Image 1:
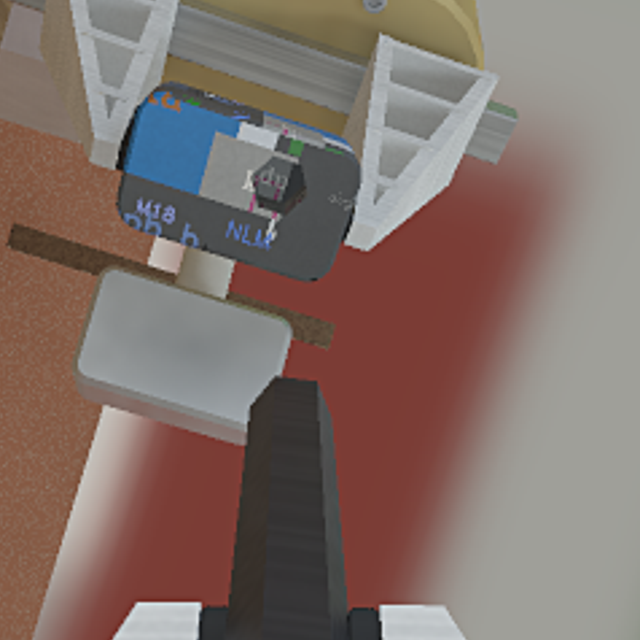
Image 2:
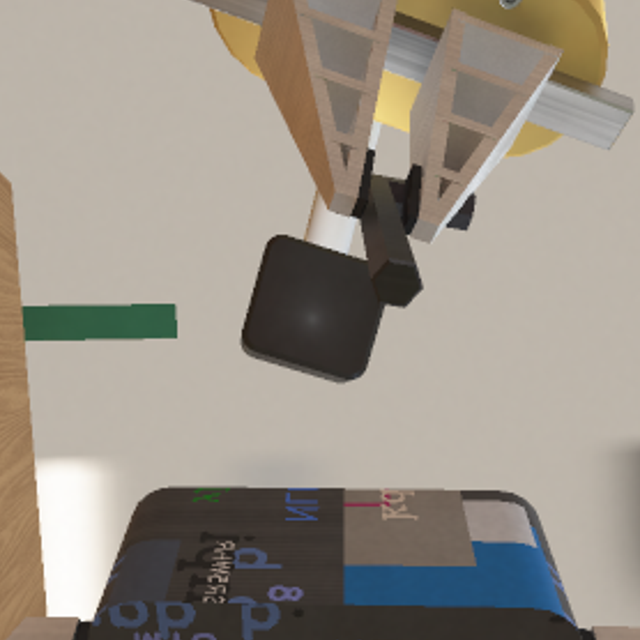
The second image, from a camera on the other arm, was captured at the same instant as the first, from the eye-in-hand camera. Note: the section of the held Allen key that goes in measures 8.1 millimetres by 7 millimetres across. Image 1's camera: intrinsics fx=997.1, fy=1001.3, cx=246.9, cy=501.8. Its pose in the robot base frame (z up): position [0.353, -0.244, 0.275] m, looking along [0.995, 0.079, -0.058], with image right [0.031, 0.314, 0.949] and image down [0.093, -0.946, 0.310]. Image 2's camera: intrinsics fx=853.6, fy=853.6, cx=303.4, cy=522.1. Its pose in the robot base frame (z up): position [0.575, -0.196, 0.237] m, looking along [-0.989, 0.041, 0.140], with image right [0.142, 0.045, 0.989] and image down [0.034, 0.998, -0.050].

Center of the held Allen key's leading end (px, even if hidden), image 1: [290, 410]
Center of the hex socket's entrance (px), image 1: [279, 186]
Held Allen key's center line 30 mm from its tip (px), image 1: [289, 567]
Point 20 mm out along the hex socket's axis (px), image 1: [281, 213]
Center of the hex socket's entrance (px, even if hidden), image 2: [395, 606]
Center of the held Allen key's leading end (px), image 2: [397, 284]
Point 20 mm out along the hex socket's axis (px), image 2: [386, 493]
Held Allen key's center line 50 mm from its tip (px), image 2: [376, 204]
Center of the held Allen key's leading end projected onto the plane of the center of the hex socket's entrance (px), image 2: [438, 524]
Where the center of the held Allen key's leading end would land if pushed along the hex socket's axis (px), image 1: [281, 250]

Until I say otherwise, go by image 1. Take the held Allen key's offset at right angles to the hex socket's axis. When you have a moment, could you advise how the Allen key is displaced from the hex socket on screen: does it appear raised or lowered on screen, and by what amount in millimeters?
Lowered, 10 mm

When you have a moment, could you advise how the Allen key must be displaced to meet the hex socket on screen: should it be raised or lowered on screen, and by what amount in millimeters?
Raised, 10 mm

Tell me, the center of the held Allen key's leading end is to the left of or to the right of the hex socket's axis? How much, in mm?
0 mm

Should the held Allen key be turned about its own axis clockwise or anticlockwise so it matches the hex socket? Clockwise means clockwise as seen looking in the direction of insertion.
Clockwise

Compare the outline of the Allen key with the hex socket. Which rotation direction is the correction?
Clockwise

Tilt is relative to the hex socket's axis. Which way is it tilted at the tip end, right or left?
right

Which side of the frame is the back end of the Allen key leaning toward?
Left
